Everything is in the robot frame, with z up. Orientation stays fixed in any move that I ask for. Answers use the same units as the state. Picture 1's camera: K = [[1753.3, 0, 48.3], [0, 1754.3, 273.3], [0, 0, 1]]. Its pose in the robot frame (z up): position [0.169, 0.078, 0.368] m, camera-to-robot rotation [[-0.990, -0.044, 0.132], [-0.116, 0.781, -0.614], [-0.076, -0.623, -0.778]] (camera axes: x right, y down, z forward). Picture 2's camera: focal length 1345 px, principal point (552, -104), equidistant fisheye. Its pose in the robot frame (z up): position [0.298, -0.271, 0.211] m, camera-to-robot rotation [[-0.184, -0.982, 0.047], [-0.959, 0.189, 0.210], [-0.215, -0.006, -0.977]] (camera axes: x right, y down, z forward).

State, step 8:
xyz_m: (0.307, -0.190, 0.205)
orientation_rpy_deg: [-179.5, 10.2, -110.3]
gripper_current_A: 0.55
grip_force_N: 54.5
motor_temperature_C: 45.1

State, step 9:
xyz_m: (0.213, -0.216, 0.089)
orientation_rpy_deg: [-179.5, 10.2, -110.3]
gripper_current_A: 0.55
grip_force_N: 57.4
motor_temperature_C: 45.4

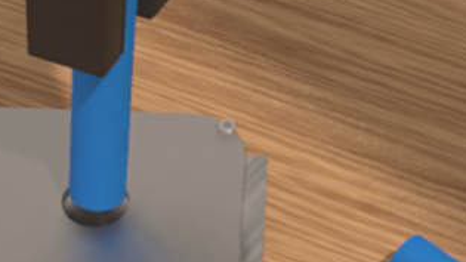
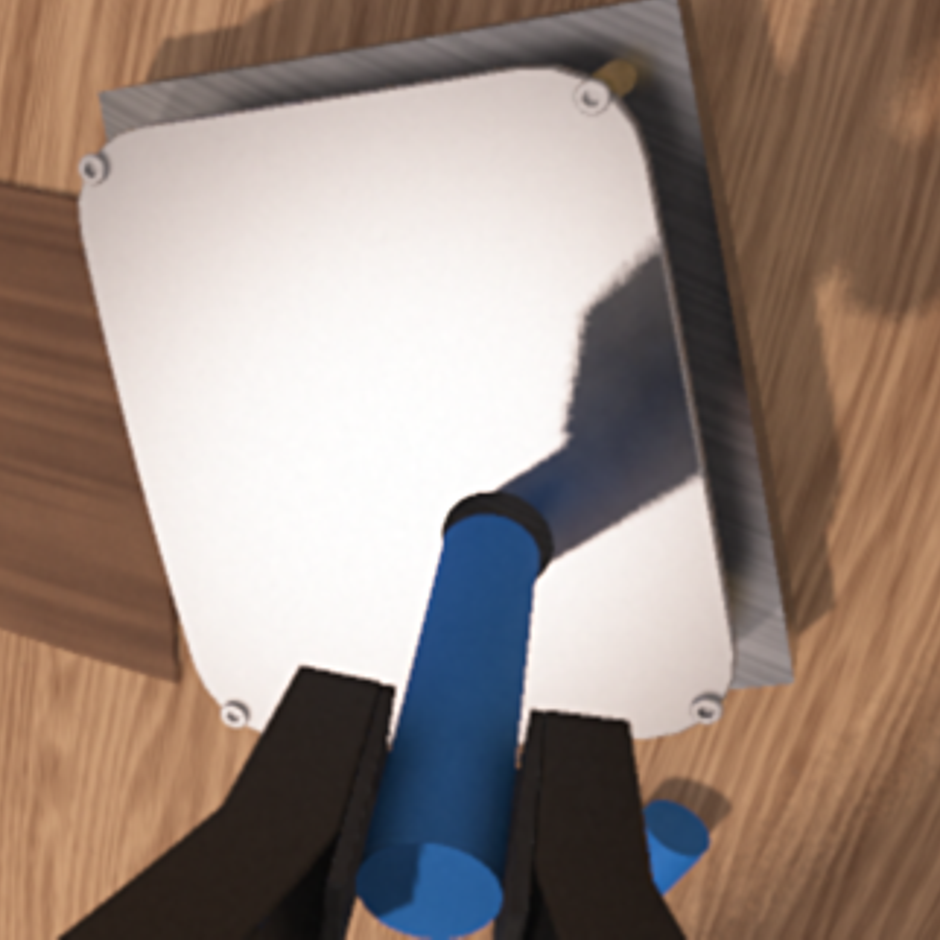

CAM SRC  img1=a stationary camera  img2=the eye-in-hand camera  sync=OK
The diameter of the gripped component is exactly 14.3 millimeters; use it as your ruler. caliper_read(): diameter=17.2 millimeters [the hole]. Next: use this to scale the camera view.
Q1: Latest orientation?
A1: [-179.5, 10.2, -110.3]
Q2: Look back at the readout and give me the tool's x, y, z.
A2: (0.213, -0.216, 0.089)
